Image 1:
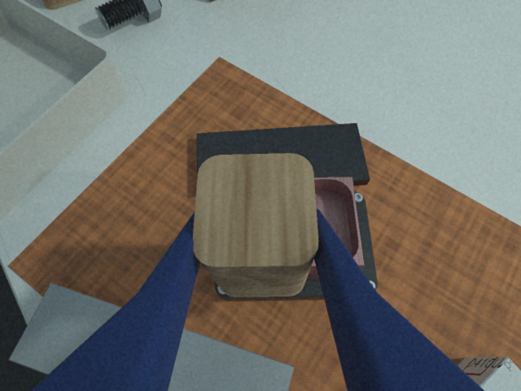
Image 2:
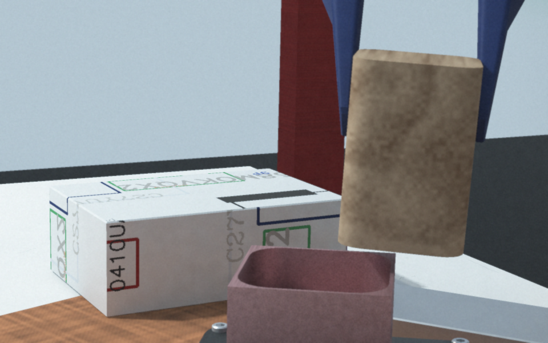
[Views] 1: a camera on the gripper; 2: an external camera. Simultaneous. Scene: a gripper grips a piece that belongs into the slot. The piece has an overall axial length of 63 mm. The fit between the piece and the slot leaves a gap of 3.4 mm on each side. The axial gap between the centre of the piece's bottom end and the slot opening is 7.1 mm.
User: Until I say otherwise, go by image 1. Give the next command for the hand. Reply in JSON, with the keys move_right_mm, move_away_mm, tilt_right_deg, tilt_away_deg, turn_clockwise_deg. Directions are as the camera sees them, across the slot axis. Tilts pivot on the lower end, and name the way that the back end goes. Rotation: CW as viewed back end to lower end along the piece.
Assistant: {"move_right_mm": 21.1, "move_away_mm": 27.7, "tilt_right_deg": 3, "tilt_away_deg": 1, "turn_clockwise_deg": -1}
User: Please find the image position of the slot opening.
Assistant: [311, 219]
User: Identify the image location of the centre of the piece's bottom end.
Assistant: [261, 254]
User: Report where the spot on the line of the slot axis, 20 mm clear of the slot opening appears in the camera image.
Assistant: [316, 205]
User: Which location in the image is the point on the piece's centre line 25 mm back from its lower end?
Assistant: [259, 239]
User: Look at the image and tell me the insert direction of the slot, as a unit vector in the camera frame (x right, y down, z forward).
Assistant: [-0.01, 0.41, 0.91]
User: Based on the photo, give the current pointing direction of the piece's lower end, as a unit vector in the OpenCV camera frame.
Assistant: [0.03, 0.40, 0.91]
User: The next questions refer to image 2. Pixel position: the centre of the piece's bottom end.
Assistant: [401, 237]
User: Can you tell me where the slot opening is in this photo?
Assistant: [316, 268]
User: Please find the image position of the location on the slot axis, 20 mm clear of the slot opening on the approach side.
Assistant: [318, 210]
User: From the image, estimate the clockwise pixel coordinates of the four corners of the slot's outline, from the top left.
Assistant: [254, 246], [392, 253], [387, 294], [232, 285]
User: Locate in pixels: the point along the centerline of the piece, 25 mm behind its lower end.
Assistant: [408, 167]
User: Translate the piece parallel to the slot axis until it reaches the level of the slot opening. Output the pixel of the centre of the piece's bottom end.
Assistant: [400, 257]
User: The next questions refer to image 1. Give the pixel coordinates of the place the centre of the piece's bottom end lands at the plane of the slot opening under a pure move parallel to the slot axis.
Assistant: [261, 257]
